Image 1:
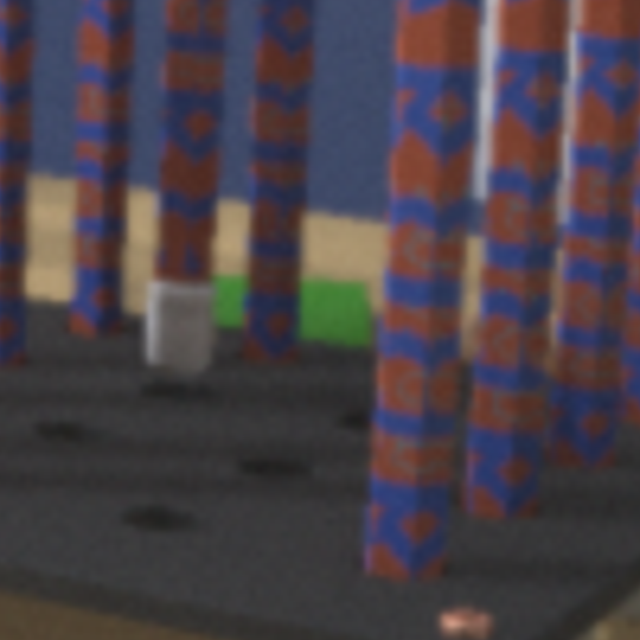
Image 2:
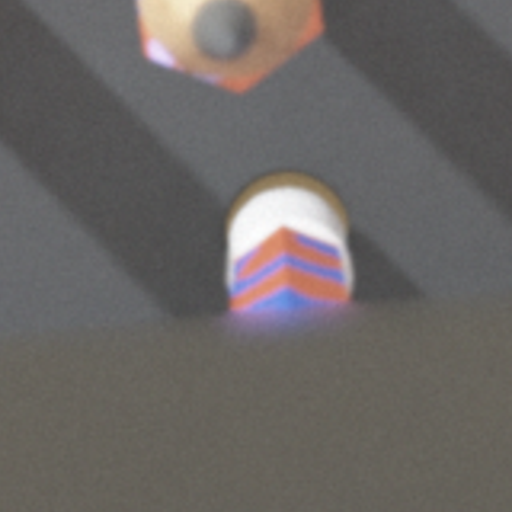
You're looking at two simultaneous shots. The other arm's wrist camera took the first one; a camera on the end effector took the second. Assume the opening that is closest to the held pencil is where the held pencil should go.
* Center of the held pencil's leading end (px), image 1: (178, 368)
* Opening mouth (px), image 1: (177, 390)
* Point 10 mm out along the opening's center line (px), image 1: (181, 302)
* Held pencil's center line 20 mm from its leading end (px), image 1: (188, 192)
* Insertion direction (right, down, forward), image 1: [-0.02, 0.96, 0.27]
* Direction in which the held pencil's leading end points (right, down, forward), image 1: [-0.03, 0.96, 0.28]
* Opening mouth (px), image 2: (287, 234)
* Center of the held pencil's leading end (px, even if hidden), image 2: (287, 242)
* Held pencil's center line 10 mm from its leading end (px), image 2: (290, 280)
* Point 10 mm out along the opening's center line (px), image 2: (290, 269)
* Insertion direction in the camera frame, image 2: [0.00, -0.16, 0.99]
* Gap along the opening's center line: 2.5 mm
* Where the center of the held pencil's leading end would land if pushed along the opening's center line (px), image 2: (286, 234)
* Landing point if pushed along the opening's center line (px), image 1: (177, 390)
